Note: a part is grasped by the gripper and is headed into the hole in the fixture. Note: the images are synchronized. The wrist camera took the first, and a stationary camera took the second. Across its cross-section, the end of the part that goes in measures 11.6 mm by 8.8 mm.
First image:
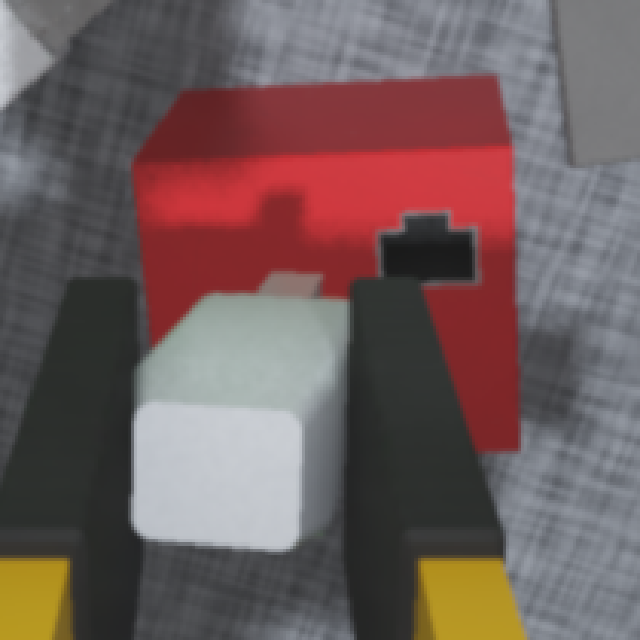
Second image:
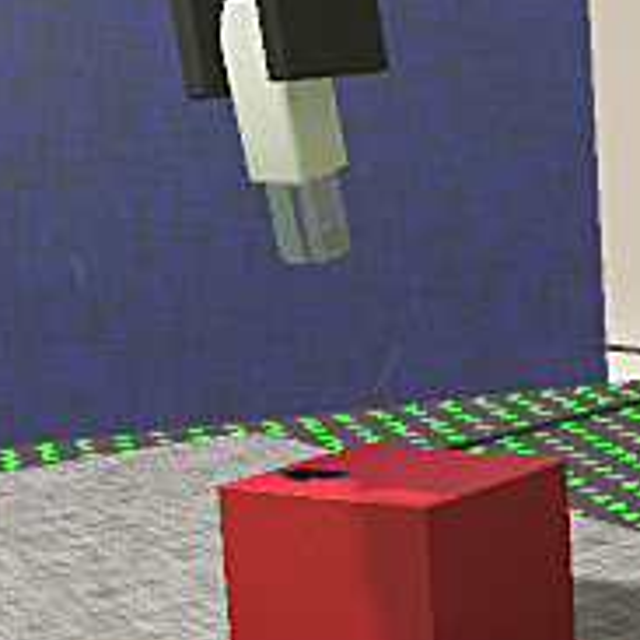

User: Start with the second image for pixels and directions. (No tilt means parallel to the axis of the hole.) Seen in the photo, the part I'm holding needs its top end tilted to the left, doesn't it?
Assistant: No
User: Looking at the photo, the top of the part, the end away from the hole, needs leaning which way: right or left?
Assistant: right
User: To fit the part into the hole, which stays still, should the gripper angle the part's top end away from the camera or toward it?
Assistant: Angle the top end 9 degrees away from the camera.
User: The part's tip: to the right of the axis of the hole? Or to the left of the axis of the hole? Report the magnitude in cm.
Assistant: 0.3 cm right
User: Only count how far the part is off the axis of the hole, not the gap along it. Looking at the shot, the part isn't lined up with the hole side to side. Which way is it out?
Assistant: Right
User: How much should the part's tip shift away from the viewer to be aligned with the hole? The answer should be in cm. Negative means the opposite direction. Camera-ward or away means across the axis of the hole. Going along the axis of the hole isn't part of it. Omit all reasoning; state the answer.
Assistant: 1.5
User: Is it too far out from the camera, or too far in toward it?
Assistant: Too far in toward the camera, 15 mm.
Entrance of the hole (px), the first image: (427, 257)
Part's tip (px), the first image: (295, 327)
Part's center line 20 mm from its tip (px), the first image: (269, 376)
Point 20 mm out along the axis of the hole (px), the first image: (428, 318)
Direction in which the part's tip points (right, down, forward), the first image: [0.15, -0.10, 0.98]
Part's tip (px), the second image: (316, 254)
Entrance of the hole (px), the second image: (313, 474)
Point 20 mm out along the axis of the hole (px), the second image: (306, 369)
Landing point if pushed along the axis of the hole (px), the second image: (333, 489)
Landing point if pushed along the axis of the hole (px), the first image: (325, 193)
